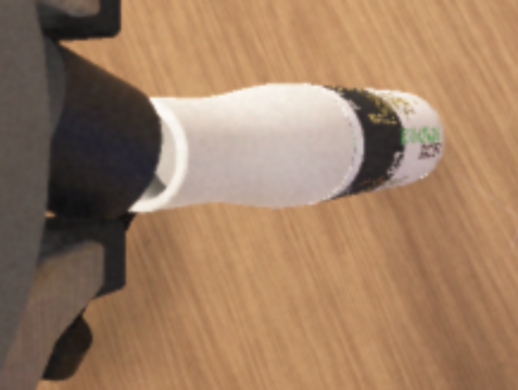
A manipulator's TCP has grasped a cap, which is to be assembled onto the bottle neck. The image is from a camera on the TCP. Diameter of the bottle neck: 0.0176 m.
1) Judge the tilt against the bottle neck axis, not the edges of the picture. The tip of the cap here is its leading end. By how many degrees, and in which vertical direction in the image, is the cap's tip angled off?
18° down
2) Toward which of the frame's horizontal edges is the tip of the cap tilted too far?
Toward the bottom edge
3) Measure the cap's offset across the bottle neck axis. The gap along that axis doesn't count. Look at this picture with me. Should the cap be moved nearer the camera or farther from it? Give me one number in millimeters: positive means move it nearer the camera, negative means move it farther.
-0.7 mm
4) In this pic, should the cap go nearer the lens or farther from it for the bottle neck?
Farther
